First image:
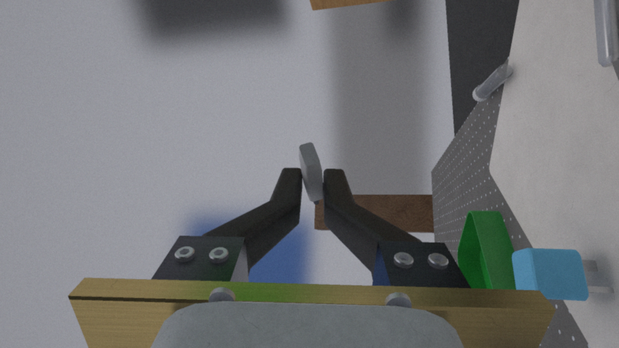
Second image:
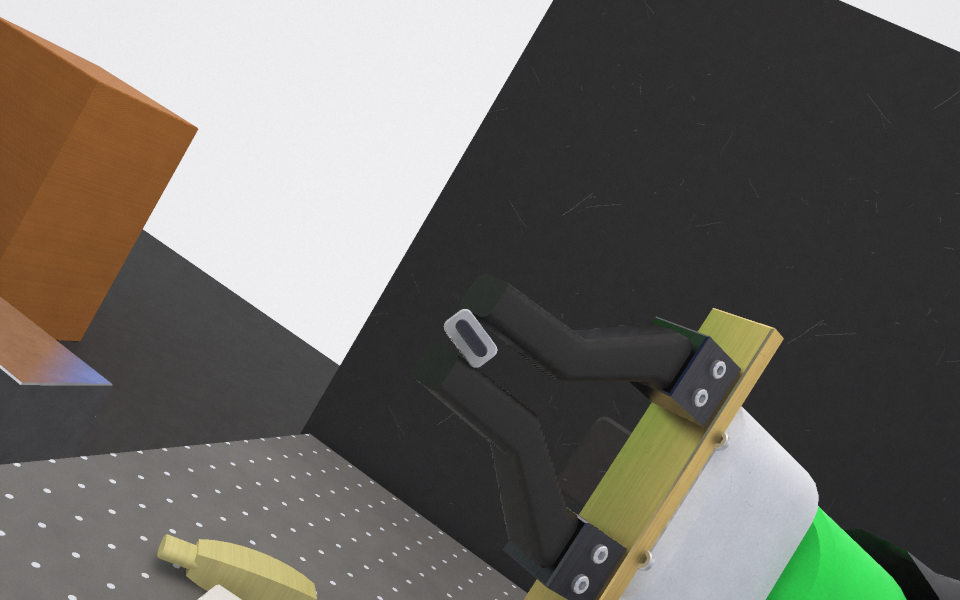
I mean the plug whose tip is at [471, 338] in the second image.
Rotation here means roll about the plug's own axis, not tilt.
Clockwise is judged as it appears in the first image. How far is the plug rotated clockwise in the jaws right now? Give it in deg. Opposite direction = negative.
-19
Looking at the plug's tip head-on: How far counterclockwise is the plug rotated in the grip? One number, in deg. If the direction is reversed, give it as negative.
-19
